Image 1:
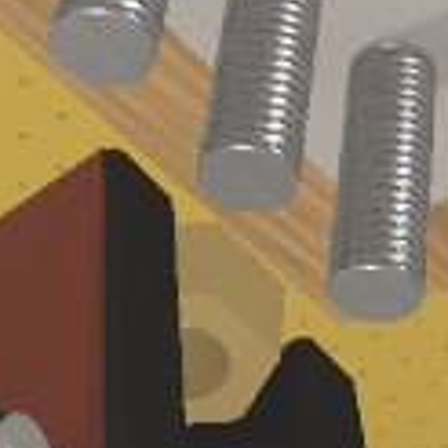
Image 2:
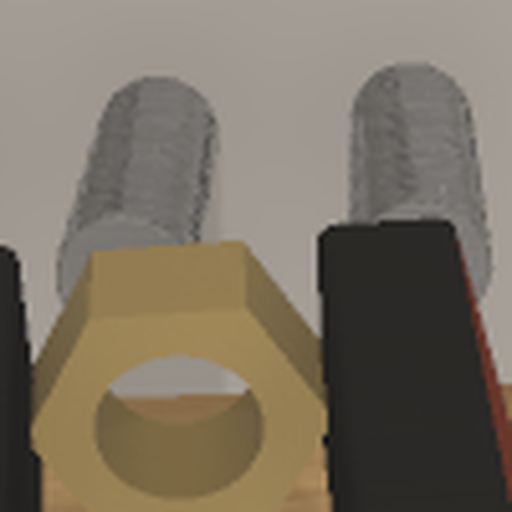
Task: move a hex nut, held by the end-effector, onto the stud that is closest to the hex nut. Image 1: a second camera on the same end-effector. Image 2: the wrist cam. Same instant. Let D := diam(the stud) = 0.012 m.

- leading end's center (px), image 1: (179, 288)
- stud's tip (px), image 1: (246, 181)
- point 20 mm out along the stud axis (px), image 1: (225, 326)
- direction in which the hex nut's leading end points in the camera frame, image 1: [0.12, -0.67, 0.73]
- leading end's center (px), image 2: (178, 354)
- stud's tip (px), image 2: (123, 281)
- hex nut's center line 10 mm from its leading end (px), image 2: (179, 427)
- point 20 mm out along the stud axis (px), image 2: (98, 385)
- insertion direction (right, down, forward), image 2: [0.10, -0.34, 0.93]
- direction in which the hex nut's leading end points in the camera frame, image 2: [0.02, -0.45, 0.89]
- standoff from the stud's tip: 18.5 mm
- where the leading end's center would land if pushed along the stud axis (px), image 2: (193, 261)
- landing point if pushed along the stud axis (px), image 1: (202, 156)

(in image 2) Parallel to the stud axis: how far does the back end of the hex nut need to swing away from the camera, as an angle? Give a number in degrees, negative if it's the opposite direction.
-6

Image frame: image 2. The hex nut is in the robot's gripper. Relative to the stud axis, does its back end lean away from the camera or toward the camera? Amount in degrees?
6° away

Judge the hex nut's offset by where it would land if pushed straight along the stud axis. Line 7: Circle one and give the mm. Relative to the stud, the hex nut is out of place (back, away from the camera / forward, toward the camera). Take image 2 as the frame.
Forward, toward the camera, 3.1 mm

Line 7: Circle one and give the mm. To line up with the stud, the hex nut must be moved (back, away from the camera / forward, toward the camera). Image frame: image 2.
Back, away from the camera, 3.1 mm

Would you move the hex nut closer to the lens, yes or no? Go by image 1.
No

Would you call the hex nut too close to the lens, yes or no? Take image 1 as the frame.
Yes
